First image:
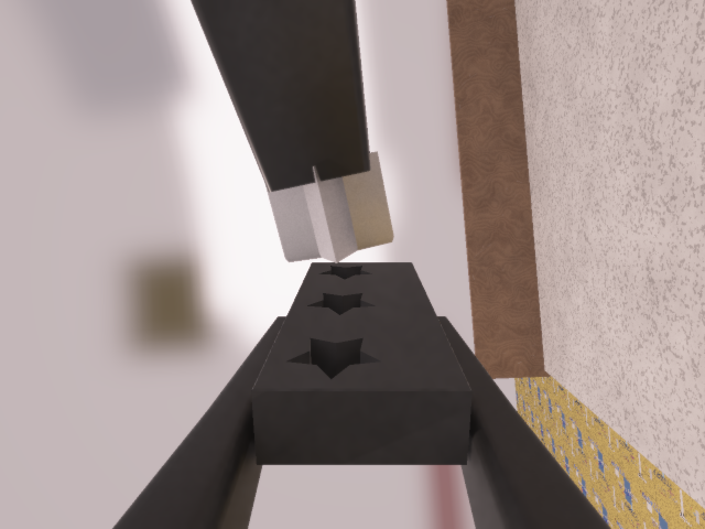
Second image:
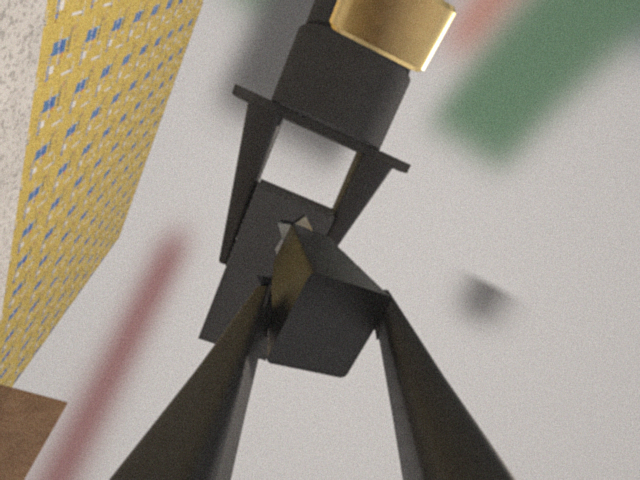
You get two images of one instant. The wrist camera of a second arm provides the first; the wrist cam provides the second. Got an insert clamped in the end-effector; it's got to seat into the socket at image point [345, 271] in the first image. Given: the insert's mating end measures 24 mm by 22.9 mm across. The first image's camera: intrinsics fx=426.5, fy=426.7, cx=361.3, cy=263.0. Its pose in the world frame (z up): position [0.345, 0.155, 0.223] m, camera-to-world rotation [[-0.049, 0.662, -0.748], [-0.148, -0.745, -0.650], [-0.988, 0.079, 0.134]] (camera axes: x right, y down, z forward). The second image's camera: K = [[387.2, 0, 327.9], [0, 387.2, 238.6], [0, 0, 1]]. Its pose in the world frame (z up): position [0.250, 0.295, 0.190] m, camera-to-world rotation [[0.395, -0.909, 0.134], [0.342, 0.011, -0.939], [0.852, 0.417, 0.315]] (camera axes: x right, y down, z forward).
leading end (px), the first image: [341, 248]
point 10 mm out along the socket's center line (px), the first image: [345, 249]
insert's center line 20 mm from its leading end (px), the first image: [320, 158]
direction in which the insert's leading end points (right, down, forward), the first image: [0.21, 0.94, 0.27]
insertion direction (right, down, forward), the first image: [0.00, 0.97, 0.25]
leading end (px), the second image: [295, 236]
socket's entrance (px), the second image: [250, 335]
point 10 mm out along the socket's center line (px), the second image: [247, 344]
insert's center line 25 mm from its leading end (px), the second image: [303, 258]
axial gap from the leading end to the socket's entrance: 30 mm
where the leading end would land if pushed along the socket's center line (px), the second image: [298, 217]
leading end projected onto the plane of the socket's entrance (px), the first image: [342, 372]

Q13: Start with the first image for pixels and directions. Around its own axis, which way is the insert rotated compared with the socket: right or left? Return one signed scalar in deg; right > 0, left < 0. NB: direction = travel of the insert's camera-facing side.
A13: -2

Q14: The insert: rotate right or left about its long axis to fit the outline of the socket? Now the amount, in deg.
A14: 2° right

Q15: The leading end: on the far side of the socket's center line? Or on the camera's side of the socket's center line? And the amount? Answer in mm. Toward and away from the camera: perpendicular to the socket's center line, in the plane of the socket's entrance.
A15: 91 mm to the camera's side

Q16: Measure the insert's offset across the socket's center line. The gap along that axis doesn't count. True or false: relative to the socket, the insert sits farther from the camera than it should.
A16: False

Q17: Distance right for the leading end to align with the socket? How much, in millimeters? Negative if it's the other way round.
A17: 1

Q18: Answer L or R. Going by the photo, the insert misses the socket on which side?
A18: L

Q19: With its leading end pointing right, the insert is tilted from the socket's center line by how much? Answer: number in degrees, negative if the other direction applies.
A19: 12

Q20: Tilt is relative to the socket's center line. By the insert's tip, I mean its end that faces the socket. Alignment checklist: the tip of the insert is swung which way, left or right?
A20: right

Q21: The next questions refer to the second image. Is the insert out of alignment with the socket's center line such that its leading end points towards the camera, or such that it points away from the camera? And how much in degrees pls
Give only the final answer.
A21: 1° towards
